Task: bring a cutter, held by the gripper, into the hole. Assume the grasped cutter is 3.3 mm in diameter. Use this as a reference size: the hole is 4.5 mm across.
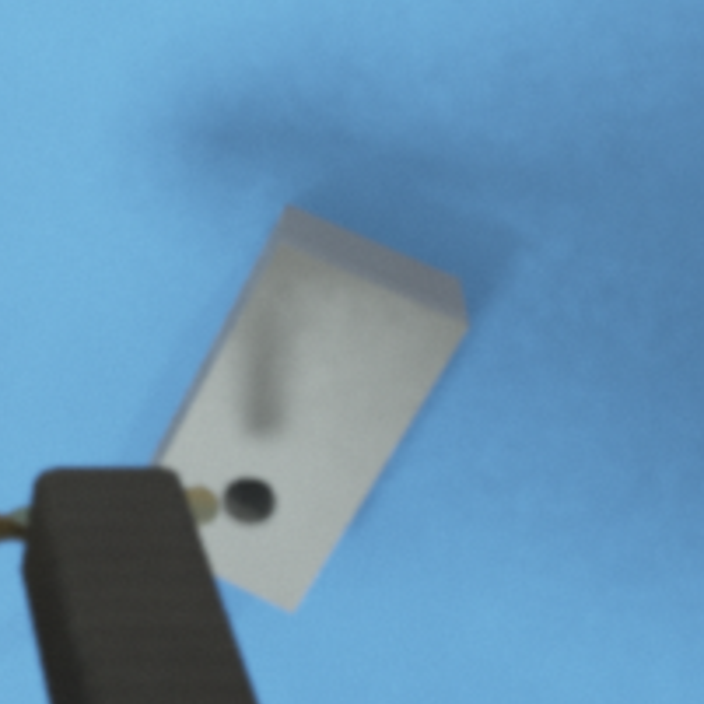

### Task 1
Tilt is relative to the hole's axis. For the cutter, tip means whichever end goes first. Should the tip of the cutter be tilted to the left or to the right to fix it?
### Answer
The tip should be tilted to the left.
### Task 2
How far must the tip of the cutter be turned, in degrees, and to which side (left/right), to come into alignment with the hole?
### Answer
22 degrees, left
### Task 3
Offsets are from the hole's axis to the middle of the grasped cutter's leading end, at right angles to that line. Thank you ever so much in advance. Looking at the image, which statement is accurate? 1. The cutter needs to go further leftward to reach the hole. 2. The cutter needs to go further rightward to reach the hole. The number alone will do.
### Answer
2
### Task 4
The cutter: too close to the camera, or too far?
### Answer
Too close
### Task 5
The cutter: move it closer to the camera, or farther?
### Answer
Farther
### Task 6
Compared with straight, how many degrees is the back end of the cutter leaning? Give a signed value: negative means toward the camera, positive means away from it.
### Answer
-16°
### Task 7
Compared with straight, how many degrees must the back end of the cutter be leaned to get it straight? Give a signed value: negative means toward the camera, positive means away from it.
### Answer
+16°
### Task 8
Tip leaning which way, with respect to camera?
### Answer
Away from the camera.
